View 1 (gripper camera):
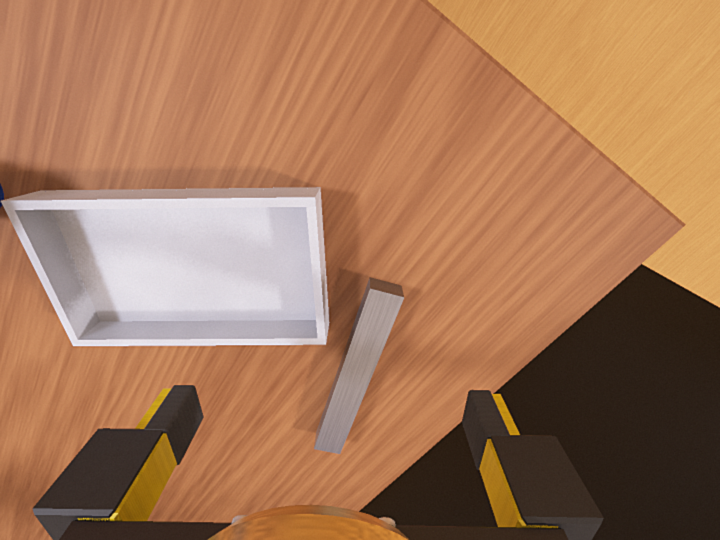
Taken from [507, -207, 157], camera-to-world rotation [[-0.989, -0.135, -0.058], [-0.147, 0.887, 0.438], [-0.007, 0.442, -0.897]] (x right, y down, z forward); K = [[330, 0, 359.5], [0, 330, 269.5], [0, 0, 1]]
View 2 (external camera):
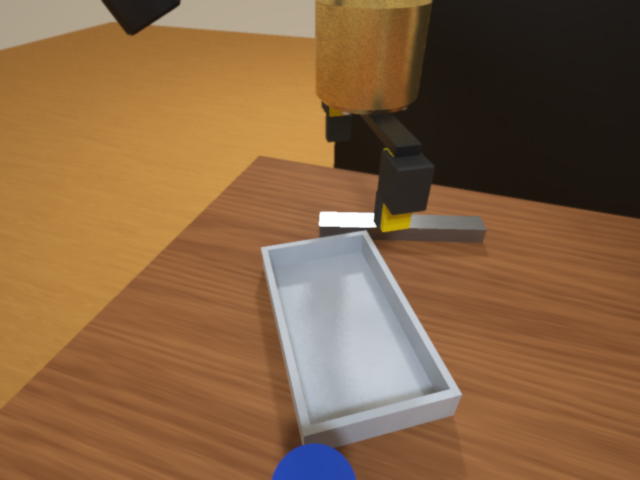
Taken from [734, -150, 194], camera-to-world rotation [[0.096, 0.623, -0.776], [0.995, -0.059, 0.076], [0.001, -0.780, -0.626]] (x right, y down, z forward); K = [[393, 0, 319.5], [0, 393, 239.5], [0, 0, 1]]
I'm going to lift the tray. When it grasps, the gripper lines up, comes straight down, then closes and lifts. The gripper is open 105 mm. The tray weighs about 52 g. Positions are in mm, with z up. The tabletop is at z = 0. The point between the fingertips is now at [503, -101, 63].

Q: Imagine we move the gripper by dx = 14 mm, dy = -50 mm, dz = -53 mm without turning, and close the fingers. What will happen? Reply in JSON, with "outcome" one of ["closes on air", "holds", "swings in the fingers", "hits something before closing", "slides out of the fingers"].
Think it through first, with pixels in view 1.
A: Open fingertips: [212, 234] and [434, 237]
Their height above the table: 10 mm
Way in: clear.
The fingers overlap it by 10 mm from their tips.
Width at the pads: 3 mm
Once gripped, the pads press on it head-on.
Weight: about 52 g
Center of mass: [193, 267], 67 mm horizontally from the middle of where it's gripped
The pads can hold that.
Answer: {"outcome": "holds"}

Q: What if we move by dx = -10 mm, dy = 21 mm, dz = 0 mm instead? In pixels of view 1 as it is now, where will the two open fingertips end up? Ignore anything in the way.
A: [227, 438] and [473, 443]

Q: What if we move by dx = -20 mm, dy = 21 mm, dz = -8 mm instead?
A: [255, 425] and [488, 429]

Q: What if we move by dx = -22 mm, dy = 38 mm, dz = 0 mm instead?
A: [254, 467] and [486, 471]

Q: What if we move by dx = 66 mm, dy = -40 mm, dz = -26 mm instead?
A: [54, 261] and [316, 265]
